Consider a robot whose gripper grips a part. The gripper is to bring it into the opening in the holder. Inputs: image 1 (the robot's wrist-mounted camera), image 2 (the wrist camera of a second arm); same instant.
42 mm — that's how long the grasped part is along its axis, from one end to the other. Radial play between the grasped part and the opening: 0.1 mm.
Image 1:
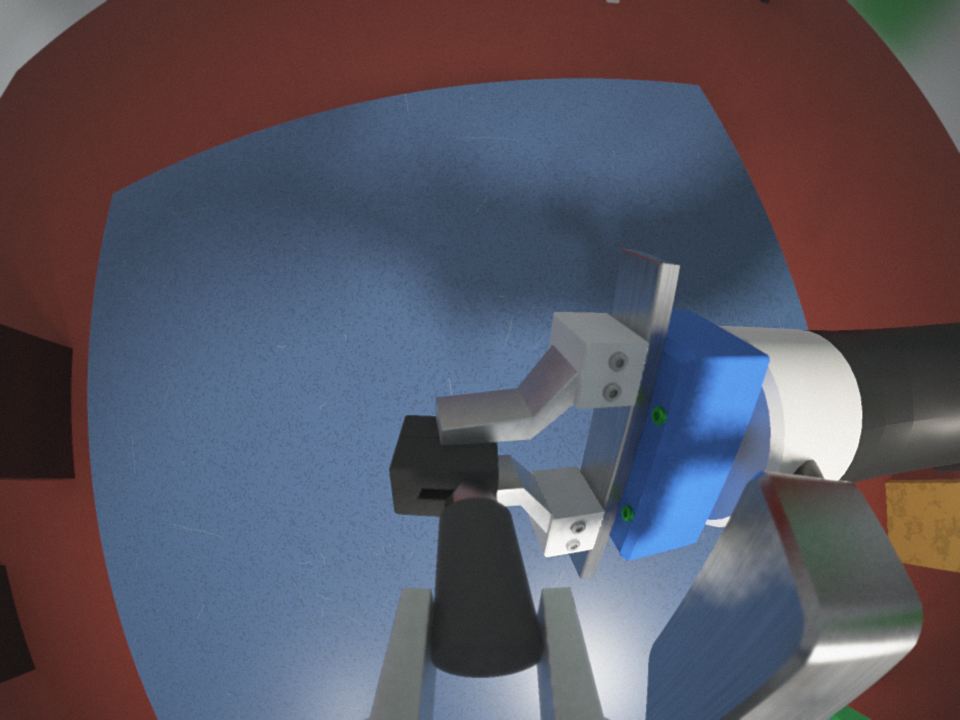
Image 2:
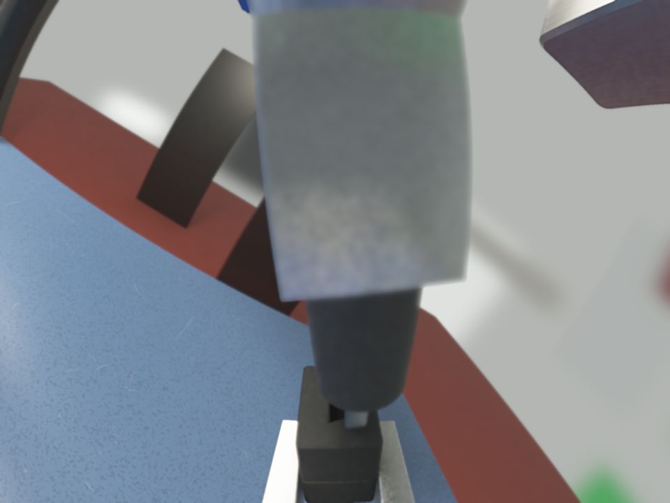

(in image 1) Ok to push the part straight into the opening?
No. Tilt the part's rear end 5 degrees to the left, pivoting on its tip. Turn it 14 degrees anticlockwise, as seen from its rear end. Move the part 6.5 mm to the left and 4.5 mm away from the viewer. Then push it straight in.
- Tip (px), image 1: (472,486)
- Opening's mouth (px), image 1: (443,495)
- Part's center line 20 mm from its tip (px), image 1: (478,554)
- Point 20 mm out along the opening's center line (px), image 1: (436,560)
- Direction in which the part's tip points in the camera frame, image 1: [-0.08, -0.44, 0.89]
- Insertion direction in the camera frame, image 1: [0.00, -0.42, 0.91]
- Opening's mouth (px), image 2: (337,399)
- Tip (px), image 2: (360,418)
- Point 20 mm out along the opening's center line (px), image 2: (336,314)
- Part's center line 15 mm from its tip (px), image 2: (362,359)
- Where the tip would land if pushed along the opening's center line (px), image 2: (360,422)
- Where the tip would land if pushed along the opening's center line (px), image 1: (472,483)
